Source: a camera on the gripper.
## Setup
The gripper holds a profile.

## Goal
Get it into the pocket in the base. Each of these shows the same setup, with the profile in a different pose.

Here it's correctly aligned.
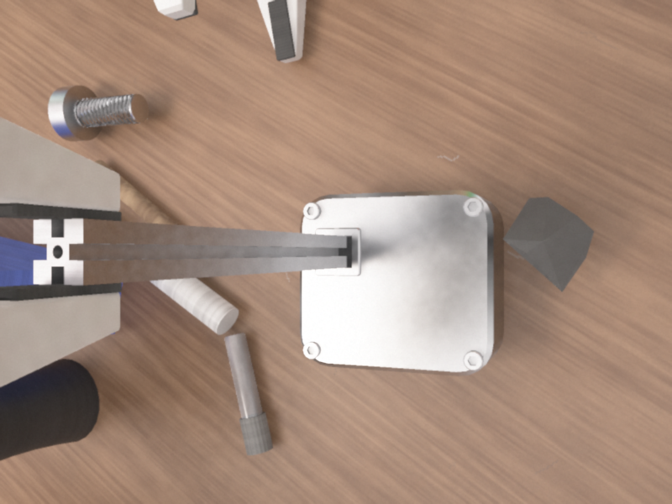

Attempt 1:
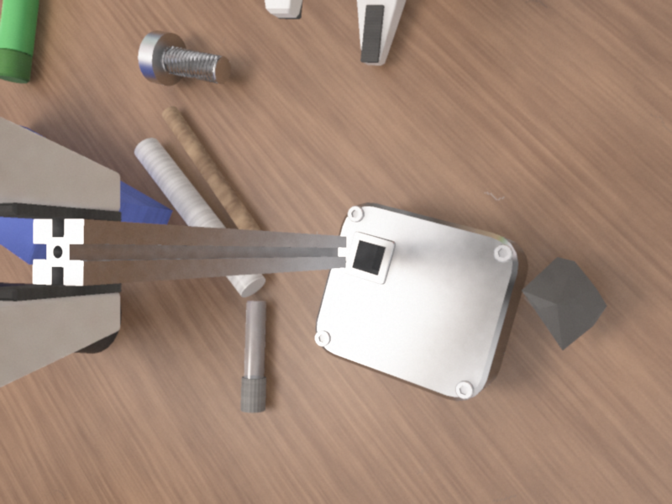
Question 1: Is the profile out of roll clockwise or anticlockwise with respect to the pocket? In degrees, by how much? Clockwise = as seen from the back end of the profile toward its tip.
anticlockwise, 14°
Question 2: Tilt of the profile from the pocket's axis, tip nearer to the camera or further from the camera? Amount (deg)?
further, 2°
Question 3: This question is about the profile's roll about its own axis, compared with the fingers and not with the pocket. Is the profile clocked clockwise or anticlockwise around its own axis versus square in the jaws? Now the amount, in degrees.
clockwise, 1°
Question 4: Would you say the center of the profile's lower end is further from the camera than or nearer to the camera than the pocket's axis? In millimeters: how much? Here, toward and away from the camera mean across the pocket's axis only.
further, 3.9 mm
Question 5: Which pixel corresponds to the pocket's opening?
[368, 257]
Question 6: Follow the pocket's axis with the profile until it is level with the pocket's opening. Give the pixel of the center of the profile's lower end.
[358, 254]
